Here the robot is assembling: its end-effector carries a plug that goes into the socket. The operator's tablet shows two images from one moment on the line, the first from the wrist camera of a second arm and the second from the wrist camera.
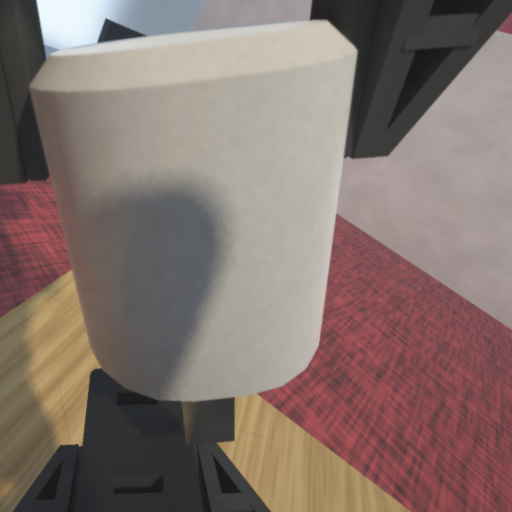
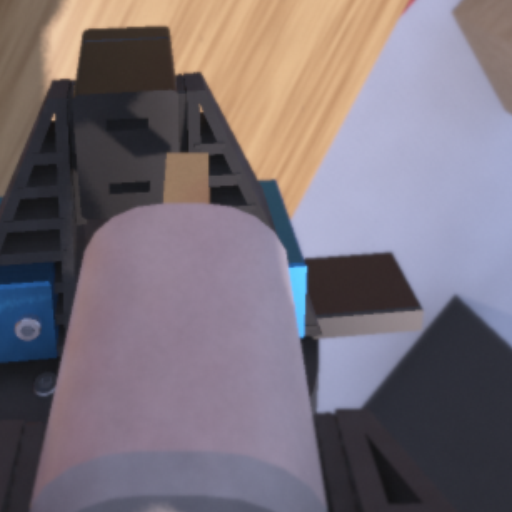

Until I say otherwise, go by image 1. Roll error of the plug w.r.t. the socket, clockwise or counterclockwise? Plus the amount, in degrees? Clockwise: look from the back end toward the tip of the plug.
0.6° counterclockwise
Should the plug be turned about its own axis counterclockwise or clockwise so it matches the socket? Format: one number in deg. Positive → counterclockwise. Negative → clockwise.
-0.6
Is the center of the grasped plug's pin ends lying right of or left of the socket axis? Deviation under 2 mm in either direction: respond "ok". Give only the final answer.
right
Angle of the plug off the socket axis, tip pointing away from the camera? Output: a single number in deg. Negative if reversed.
+0.8
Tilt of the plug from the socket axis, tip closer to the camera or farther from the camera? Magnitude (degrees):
0.8° farther
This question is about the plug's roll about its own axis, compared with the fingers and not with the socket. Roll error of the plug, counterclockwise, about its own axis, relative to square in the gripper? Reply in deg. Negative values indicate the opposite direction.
+0.6
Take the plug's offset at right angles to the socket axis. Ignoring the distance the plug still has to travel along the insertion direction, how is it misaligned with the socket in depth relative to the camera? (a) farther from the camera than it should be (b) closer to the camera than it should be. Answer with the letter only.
a
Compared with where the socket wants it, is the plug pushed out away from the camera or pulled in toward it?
Pushed out
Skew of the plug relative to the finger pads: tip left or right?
right
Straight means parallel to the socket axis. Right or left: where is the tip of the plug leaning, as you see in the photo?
right
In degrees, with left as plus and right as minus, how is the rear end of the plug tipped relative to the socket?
+5.7°
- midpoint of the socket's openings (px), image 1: (137, 436)
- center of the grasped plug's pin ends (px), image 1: (199, 393)
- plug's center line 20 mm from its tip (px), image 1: (193, 287)
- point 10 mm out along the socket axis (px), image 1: (136, 393)
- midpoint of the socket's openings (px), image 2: (128, 156)
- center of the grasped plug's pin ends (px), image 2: (188, 189)
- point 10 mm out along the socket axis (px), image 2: (128, 198)
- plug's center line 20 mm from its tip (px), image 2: (185, 297)
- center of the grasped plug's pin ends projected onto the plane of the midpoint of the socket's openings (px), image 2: (183, 152)
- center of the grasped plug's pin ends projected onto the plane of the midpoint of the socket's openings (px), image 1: (196, 433)
